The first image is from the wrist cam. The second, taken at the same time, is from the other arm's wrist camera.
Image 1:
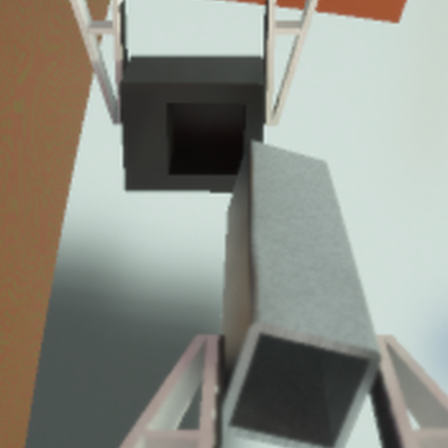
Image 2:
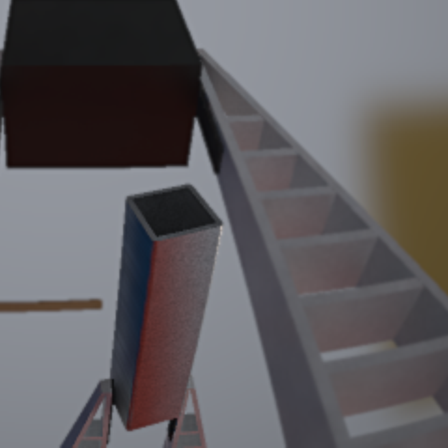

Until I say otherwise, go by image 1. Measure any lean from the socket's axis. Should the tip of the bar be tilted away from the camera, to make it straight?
No
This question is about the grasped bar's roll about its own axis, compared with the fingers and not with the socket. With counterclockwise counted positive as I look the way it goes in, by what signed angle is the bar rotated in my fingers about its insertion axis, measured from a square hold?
-15.6°
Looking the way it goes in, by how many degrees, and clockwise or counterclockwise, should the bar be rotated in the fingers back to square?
It should be rotated 15.6° counterclockwise back to square.
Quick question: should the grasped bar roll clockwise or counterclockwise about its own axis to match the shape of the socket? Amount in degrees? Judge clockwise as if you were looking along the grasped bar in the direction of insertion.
15.6 degrees counterclockwise
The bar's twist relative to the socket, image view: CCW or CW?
CW
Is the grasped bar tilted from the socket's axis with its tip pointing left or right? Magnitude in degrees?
0.2 degrees right
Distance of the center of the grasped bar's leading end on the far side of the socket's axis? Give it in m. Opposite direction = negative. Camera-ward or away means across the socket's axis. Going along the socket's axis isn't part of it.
0.0004
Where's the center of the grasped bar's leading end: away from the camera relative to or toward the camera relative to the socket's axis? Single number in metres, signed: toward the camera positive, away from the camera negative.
-0.0004
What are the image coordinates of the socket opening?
(205, 140)
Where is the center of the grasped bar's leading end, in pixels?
(277, 189)
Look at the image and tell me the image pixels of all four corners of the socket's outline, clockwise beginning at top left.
(166, 103), (245, 103), (244, 175), (168, 175)
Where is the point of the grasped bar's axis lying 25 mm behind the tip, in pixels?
(281, 229)
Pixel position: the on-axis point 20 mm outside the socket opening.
(203, 171)
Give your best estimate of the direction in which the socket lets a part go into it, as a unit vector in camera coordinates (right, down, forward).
[-0.02, -0.49, 0.87]
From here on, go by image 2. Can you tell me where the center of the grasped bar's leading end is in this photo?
(173, 210)
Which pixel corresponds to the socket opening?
(109, 125)
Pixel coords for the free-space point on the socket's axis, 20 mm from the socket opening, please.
(105, 189)
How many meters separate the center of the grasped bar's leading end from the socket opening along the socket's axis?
0.0287 m
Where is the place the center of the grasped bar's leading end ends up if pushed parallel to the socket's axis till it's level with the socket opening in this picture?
(186, 122)
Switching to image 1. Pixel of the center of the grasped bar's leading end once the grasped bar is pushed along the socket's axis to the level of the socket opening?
(273, 141)
